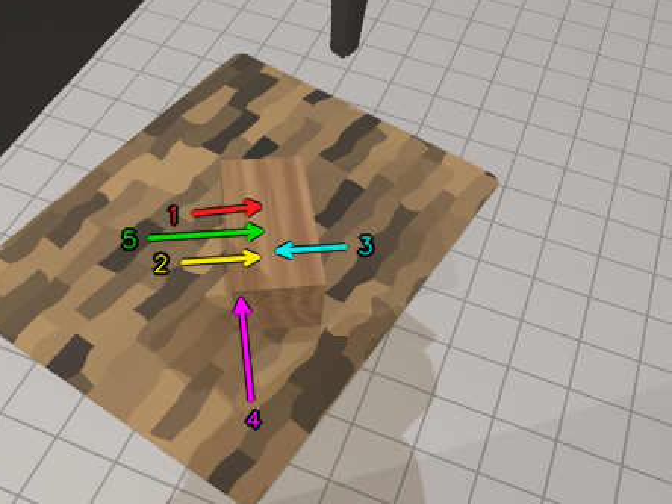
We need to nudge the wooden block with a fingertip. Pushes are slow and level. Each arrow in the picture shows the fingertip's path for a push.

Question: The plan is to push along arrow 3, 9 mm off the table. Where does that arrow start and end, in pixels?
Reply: From (345, 246) to (278, 251)

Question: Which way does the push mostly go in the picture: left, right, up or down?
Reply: left

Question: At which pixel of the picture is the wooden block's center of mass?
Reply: (269, 241)

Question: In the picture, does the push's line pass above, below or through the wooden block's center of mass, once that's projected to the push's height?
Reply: Through it

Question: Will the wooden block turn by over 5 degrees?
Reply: No
